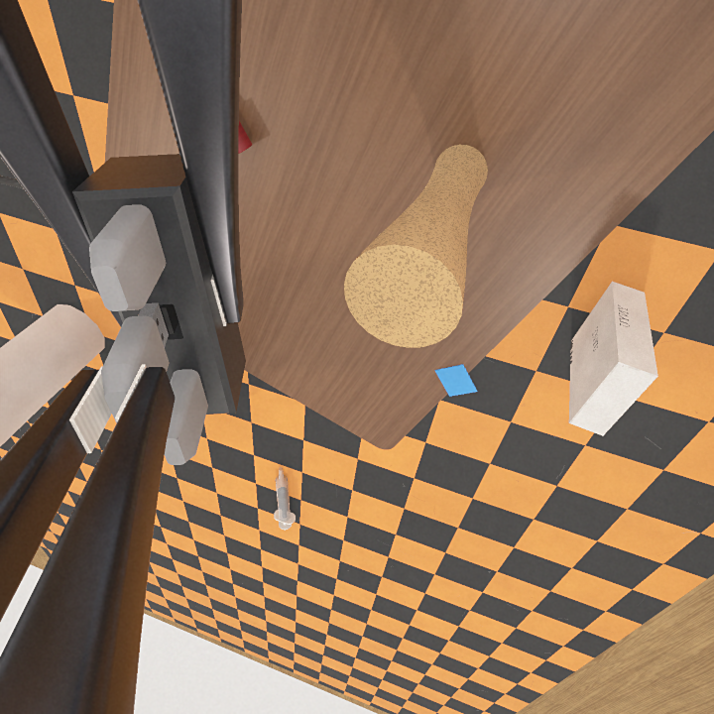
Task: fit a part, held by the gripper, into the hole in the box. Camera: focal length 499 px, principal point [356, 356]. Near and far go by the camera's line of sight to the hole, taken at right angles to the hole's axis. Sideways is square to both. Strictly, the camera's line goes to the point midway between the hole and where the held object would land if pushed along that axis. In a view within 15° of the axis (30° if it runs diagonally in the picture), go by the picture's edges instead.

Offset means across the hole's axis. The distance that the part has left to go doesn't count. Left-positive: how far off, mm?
3.9 mm

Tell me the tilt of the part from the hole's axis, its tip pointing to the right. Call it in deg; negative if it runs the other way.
-2

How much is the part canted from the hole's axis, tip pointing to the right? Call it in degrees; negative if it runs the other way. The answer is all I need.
-2

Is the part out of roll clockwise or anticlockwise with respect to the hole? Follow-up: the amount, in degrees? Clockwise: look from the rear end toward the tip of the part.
0°

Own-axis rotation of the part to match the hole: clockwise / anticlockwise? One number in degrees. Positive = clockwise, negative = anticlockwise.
0

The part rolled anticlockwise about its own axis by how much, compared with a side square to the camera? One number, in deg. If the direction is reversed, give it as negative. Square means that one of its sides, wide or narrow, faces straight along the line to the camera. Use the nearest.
+31
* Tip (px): [156, 319]
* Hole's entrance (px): [170, 322]
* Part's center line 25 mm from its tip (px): [136, 371]
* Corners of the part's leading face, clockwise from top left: [142, 303], [158, 302], [168, 335], [154, 336]
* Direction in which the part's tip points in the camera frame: [-0.11, -0.61, 0.79]

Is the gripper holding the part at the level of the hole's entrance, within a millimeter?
Yes
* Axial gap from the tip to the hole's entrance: 0.3 mm
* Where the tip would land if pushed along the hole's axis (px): [156, 319]
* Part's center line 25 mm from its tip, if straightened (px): [131, 371]
